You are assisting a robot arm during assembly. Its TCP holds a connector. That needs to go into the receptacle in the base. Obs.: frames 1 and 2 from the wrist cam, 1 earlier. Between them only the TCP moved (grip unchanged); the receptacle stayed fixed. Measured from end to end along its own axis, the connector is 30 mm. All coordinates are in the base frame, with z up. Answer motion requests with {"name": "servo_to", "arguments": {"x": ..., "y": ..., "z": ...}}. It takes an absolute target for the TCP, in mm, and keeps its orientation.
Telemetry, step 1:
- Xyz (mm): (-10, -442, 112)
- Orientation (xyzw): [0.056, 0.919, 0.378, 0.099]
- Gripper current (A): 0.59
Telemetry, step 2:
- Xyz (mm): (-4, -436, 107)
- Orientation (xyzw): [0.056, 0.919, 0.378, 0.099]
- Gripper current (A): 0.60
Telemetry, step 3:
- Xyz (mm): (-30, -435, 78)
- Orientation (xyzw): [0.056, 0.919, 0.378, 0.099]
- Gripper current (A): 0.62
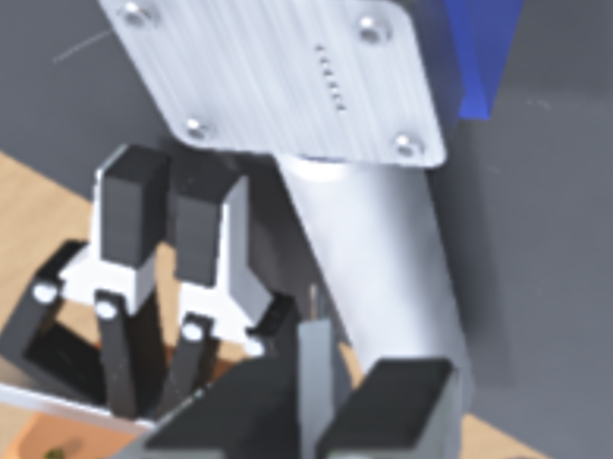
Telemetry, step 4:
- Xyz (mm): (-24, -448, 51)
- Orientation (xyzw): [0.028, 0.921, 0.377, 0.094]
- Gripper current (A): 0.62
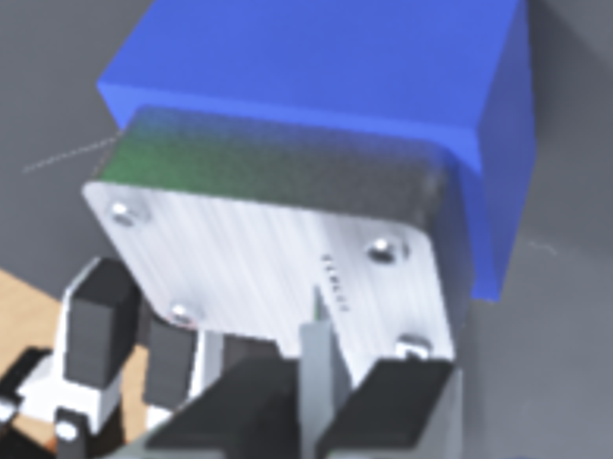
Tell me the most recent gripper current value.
0.62 A

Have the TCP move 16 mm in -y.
{"name": "servo_to", "arguments": {"x": -24, "y": -464, "z": 51}}
